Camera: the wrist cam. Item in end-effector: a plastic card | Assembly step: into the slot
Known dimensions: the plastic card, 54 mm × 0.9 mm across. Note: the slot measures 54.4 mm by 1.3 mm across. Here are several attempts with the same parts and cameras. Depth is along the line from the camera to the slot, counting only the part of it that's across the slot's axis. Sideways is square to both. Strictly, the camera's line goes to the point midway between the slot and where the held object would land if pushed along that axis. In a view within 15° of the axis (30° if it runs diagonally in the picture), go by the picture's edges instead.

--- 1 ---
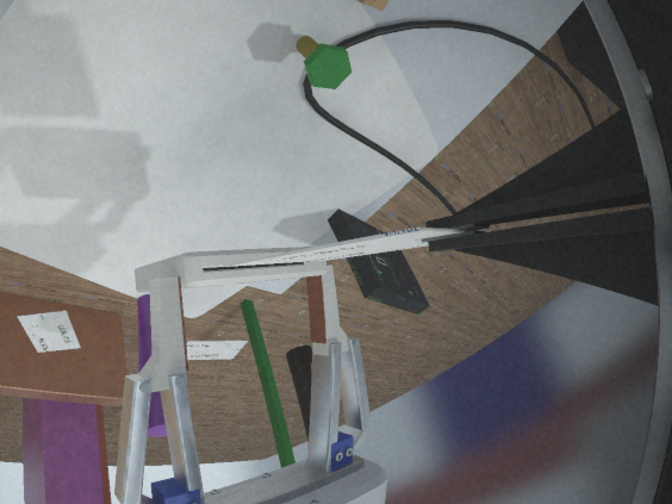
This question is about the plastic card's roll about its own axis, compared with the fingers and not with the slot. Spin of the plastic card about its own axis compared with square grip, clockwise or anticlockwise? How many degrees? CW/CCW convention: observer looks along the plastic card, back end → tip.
0 degrees

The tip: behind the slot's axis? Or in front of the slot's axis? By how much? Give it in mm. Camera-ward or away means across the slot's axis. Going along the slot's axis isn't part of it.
0.0 mm

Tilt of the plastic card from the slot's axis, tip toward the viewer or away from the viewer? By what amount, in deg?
0 degrees

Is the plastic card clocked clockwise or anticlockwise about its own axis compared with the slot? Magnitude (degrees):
0 degrees

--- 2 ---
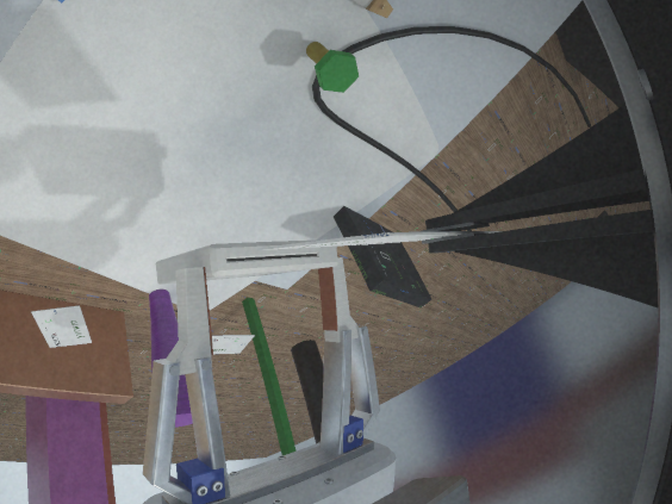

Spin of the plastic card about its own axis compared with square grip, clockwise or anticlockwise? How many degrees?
1 degree clockwise

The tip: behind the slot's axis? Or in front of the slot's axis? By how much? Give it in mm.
2.4 mm behind

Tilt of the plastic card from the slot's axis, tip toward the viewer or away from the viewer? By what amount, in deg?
15 degrees away

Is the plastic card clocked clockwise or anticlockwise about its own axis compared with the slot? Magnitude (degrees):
0 degrees

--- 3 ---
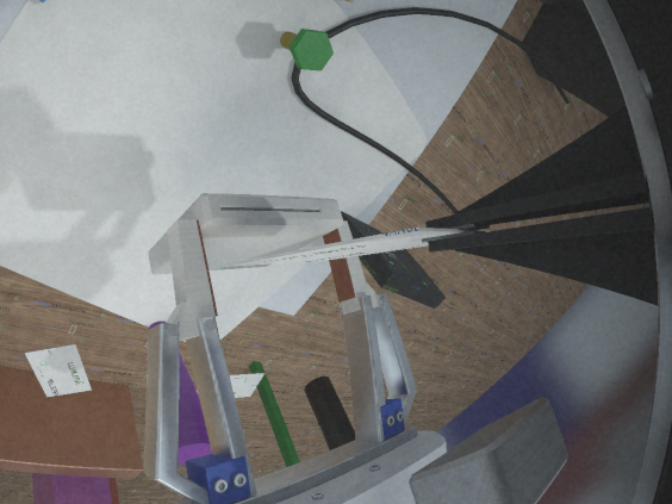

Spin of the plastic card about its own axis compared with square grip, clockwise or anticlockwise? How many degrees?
0 degrees

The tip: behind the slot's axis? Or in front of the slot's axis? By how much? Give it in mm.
16.3 mm in front

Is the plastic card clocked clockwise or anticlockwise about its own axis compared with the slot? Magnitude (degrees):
0 degrees

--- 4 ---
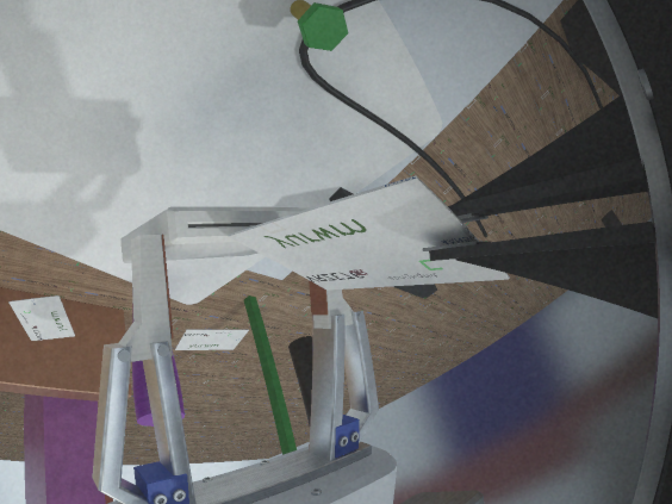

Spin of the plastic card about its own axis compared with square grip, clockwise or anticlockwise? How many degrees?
27 degrees clockwise

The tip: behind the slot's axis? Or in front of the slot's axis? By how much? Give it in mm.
8.9 mm behind

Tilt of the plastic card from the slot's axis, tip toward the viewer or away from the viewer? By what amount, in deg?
0 degrees

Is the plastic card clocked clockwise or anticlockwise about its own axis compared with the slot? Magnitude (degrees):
27 degrees clockwise

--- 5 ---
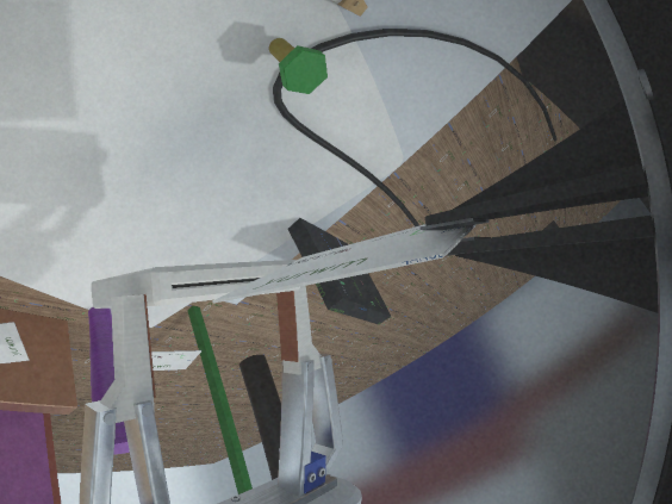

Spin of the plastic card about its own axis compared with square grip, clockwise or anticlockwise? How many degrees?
15 degrees anticlockwise

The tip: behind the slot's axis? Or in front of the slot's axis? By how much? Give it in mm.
7.7 mm behind

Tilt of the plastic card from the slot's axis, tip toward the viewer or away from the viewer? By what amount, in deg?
0 degrees

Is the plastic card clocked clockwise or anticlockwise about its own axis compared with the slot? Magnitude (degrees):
15 degrees anticlockwise

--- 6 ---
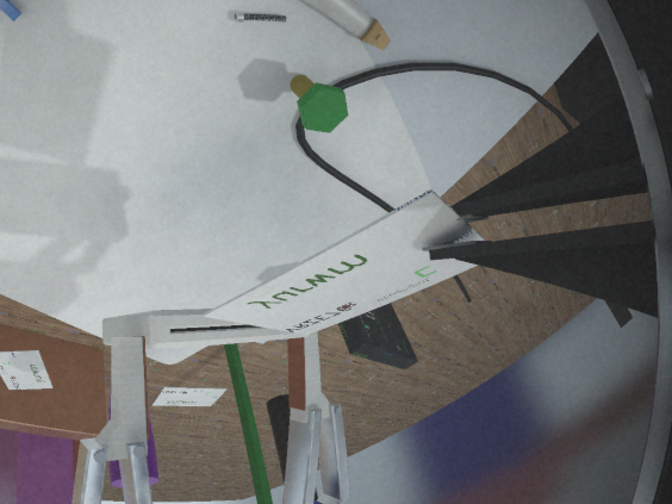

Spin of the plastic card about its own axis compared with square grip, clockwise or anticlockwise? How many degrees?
16 degrees clockwise

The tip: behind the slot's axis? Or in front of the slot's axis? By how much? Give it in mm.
4.9 mm behind

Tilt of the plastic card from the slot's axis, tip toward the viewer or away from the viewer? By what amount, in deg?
9 degrees toward

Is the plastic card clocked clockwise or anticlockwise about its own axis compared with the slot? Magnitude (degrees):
9 degrees clockwise

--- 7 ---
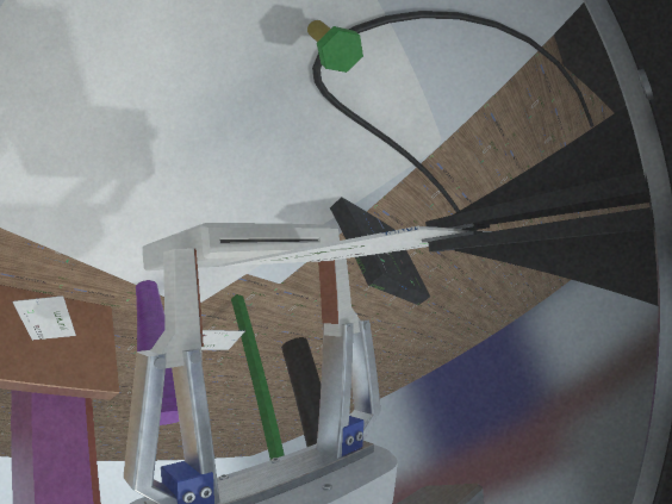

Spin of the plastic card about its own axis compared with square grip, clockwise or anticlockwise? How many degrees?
1 degree clockwise

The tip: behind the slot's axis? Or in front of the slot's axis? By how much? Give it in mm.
5.9 mm in front

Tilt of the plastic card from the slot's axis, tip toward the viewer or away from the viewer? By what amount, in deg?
1 degree away

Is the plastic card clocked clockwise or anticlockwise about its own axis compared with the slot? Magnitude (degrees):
0 degrees

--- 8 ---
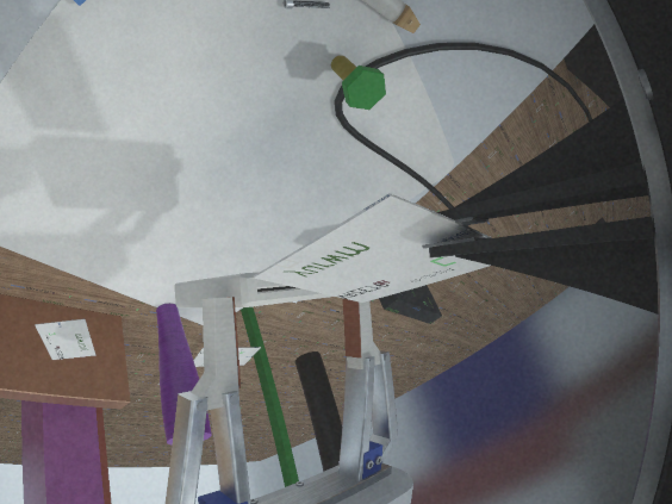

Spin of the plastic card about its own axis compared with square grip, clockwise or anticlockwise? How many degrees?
16 degrees clockwise

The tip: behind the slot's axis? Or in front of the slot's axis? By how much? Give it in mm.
8.3 mm in front

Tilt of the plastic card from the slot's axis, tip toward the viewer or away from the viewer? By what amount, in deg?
12 degrees away

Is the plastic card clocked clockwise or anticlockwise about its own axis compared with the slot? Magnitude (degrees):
17 degrees clockwise
